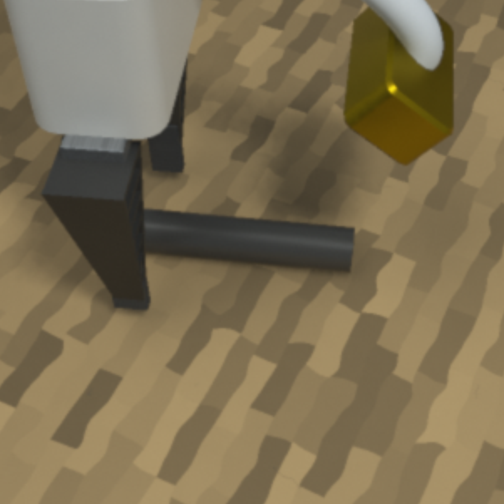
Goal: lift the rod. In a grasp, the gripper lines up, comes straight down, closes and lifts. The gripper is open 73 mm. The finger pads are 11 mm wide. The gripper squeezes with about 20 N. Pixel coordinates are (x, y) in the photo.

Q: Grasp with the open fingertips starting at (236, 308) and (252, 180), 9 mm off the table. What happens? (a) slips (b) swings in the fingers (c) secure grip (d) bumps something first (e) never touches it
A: c
